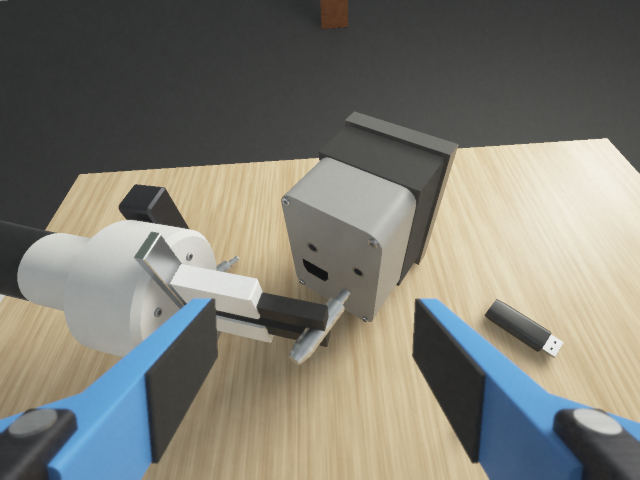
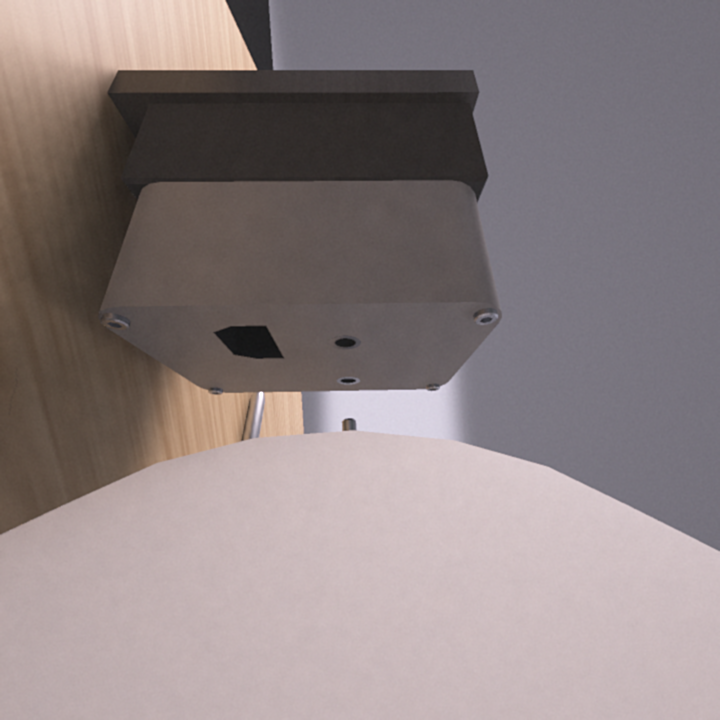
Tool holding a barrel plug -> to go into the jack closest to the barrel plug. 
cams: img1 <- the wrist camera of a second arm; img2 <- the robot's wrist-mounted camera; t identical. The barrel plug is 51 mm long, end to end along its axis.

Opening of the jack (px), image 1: [358, 272]
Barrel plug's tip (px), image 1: [347, 291]
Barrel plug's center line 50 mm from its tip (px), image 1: [295, 359]
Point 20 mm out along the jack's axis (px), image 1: [340, 296]
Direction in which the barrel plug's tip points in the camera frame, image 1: [0.58, -0.63, 0.52]
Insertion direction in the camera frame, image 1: [0.58, -0.66, 0.47]
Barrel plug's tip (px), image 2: [348, 419]
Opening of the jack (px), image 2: [348, 380]
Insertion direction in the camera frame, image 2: [-0.02, -0.92, 0.38]
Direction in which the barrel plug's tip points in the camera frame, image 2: [-0.07, -0.92, 0.38]
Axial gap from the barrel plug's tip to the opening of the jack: 14.9 mm
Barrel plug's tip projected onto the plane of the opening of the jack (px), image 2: [348, 381]
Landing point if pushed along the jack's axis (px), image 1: [360, 273]
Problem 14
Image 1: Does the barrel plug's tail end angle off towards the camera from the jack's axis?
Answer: Yes
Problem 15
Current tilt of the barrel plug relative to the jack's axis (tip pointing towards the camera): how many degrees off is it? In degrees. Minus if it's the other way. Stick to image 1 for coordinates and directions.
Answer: -3.0
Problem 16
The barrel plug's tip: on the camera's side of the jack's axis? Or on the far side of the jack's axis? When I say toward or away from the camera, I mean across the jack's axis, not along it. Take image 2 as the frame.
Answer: Far side
